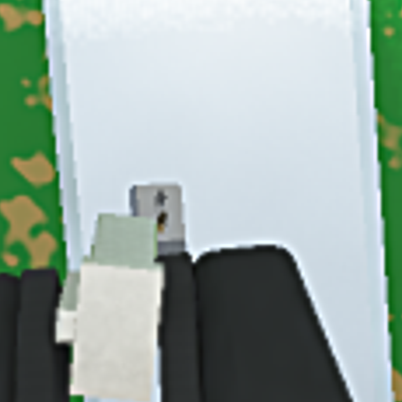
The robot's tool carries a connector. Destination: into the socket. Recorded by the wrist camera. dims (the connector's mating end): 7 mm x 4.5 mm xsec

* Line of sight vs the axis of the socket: 13.4°
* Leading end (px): [123, 259]
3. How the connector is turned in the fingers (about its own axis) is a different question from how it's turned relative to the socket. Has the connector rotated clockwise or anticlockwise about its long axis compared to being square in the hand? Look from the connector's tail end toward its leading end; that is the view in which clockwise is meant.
Clockwise
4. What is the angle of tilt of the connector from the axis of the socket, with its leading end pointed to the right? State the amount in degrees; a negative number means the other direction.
-3.3
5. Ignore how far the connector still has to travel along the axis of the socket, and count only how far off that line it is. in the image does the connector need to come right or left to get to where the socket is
right
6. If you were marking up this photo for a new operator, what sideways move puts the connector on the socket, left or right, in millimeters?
Right, 1.4 mm
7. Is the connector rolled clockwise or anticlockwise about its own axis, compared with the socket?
Clockwise
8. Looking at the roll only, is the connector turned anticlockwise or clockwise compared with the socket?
Clockwise
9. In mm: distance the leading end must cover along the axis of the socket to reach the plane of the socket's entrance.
Hard to tell when looking along the axis: about 13 to 26 mm. A look from the side would help.
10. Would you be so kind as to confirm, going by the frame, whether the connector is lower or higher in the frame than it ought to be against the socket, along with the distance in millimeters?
Higher, 2.3 mm
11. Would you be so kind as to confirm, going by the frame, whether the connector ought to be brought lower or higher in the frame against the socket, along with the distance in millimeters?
Lower, 2.3 mm
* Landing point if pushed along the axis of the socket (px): [142, 198]
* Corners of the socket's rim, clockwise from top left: [128, 185], [180, 182], [187, 259], [135, 262]
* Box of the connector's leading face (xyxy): [89, 211, 157, 306]
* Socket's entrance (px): [157, 222]
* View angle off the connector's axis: 13.3°
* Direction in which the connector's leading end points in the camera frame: [-0.12, -0.03, 0.99]
